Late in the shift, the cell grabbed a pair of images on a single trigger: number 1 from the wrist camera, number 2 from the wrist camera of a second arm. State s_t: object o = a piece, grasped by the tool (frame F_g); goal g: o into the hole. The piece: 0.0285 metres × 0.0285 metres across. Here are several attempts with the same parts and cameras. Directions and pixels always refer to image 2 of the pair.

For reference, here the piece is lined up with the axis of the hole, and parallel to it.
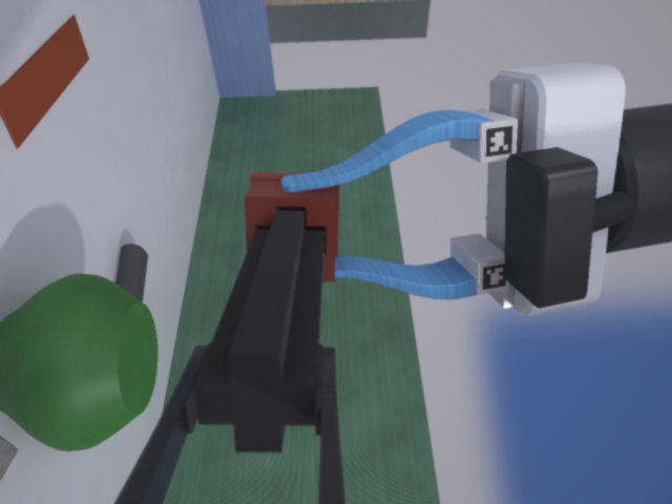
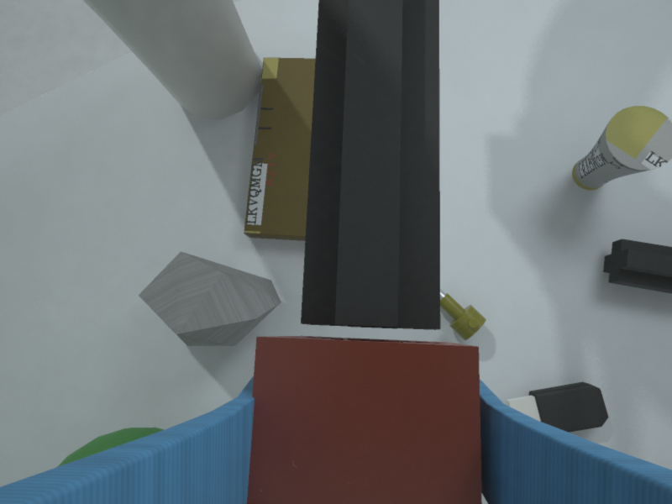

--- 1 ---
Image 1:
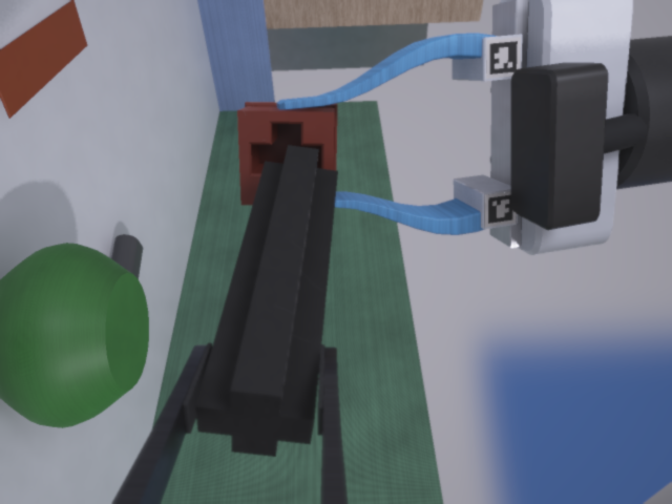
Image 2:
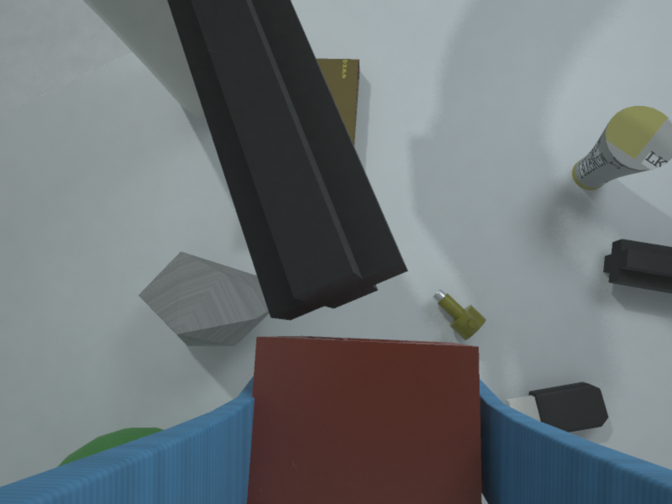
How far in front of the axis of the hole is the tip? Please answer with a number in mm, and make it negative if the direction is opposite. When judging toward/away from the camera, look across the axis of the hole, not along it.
+5.7
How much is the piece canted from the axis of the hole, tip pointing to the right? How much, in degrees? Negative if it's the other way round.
+23.0
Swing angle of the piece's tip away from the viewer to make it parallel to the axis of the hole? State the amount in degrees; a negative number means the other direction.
+5.5
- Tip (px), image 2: (342, 293)
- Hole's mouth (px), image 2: (370, 339)

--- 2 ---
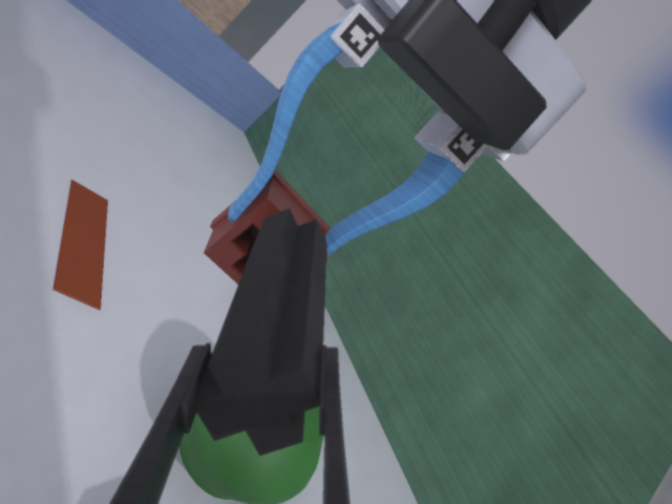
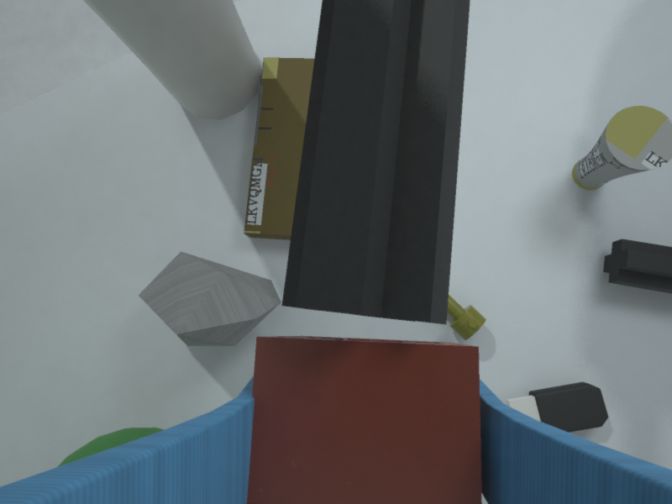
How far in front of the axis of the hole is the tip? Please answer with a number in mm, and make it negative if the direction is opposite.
+14.0
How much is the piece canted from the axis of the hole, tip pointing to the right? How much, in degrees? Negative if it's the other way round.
-4.2
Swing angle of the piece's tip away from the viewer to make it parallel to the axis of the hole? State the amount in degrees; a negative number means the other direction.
-1.5
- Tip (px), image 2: (362, 315)
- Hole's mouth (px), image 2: (370, 339)

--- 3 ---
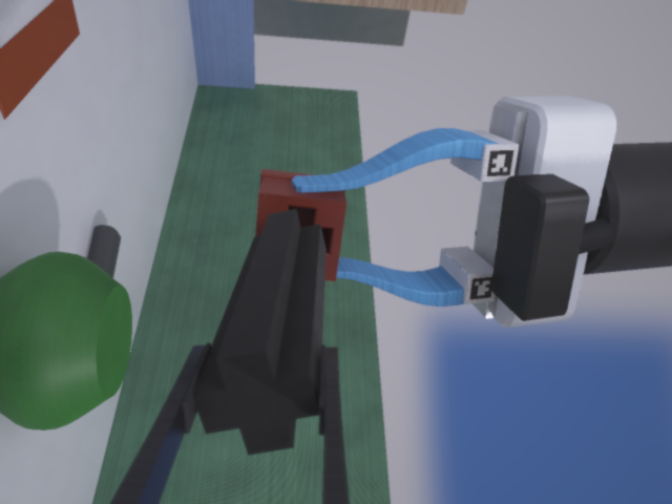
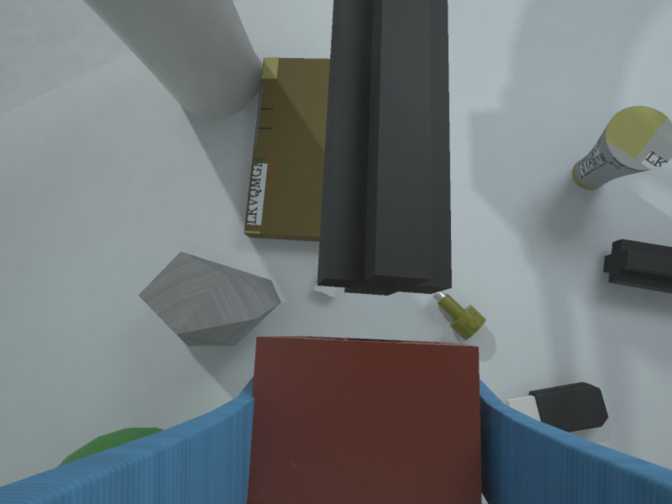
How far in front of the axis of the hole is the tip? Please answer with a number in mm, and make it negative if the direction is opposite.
-3.5
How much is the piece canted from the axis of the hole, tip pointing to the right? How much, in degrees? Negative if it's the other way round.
-0.1
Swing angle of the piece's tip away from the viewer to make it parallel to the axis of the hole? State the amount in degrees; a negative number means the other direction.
+2.5
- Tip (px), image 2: (382, 286)
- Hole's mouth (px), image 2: (370, 339)

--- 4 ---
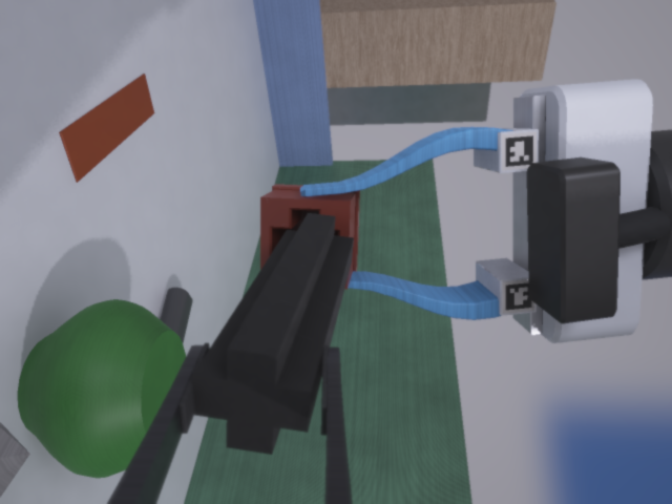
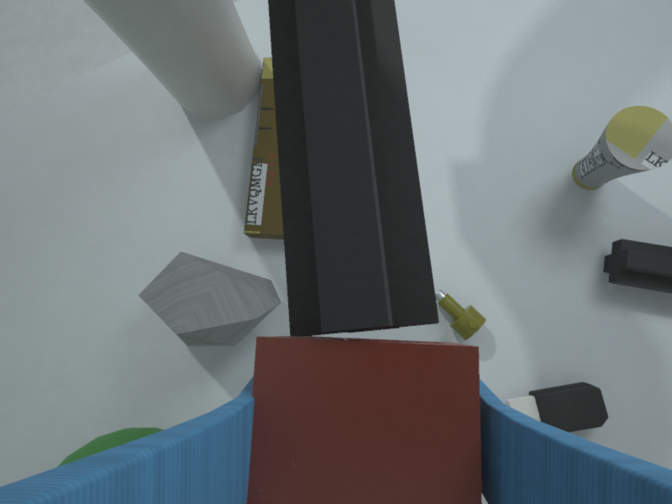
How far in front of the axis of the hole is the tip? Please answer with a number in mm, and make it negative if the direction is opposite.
+6.7
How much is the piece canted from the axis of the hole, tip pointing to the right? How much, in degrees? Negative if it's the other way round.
+7.6
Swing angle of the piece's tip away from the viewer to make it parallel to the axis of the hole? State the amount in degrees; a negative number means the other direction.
+0.9
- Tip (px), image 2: (366, 329)
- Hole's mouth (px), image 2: (370, 339)
